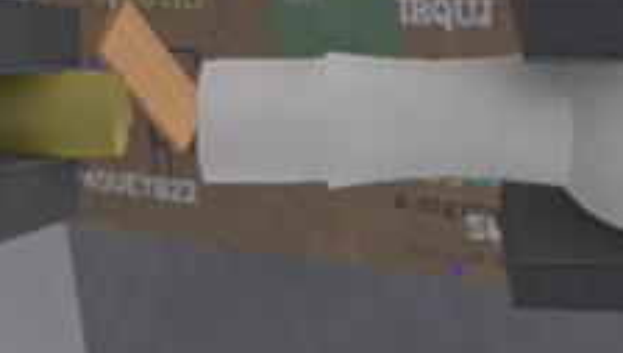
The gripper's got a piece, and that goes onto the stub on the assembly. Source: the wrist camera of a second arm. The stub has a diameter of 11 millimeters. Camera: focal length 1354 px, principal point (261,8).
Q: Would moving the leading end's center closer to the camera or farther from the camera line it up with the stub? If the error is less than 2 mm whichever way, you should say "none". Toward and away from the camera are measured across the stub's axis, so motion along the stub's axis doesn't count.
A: Closer
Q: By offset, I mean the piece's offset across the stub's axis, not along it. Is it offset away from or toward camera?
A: Away
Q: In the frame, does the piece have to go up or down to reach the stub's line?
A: It has to go up in the frame.
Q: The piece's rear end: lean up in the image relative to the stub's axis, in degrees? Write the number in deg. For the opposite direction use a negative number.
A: 1
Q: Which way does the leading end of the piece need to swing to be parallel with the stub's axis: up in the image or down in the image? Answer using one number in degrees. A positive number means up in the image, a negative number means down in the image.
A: 1
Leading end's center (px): (203,121)
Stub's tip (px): (121,113)
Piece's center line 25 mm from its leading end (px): (390,119)
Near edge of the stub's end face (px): (113,113)
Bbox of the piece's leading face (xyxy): [196, 61, 210, 182]
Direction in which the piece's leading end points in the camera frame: [-1.00, 0.02, 0.07]
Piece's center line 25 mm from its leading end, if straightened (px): (390,123)
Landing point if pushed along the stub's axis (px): (128,120)
